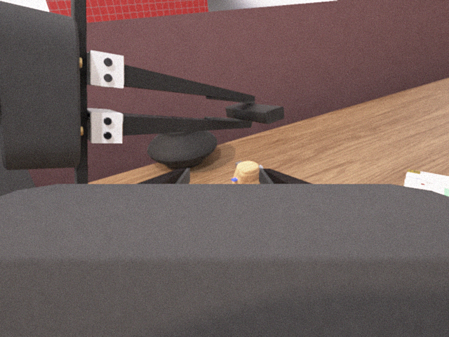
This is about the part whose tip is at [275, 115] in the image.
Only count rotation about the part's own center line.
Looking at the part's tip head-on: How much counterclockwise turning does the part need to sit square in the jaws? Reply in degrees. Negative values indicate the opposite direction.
-17.7
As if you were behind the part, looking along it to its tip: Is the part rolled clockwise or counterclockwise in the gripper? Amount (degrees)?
Clockwise, 17.7°
